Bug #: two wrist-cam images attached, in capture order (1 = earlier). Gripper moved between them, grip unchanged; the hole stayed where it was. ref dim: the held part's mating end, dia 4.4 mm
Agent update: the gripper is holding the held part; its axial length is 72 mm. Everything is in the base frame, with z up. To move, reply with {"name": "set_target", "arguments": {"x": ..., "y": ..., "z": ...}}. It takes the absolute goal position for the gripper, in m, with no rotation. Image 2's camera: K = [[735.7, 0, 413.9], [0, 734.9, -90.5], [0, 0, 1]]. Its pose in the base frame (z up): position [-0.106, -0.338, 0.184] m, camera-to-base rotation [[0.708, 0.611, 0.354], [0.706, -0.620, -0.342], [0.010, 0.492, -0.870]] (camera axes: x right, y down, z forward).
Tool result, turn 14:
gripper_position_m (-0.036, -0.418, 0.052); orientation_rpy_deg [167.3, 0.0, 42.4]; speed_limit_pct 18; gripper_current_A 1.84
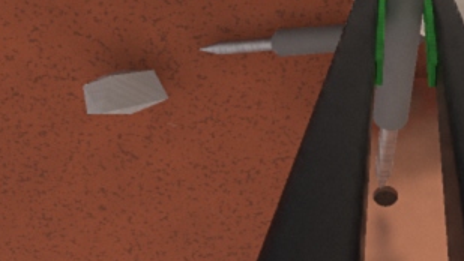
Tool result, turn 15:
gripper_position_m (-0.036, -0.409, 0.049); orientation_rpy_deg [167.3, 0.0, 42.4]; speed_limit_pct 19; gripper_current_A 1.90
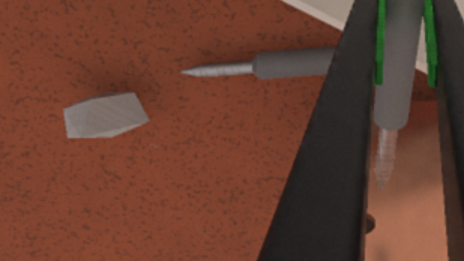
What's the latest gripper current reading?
1.90 A
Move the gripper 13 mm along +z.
{"name": "set_target", "arguments": {"x": -0.036, "y": -0.409, "z": 0.062}}
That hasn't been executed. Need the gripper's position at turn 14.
(-0.036, -0.418, 0.052)
